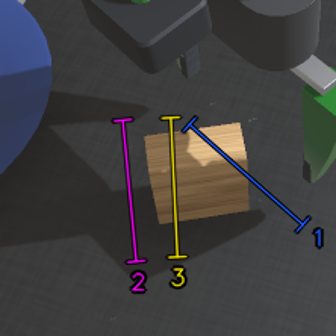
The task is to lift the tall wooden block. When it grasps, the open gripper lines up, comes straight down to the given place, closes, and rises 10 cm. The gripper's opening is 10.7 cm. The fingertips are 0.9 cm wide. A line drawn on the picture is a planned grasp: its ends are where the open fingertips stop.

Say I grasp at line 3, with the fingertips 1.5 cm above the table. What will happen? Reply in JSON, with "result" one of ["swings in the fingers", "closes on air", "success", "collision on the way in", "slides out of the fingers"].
{"result": "success"}
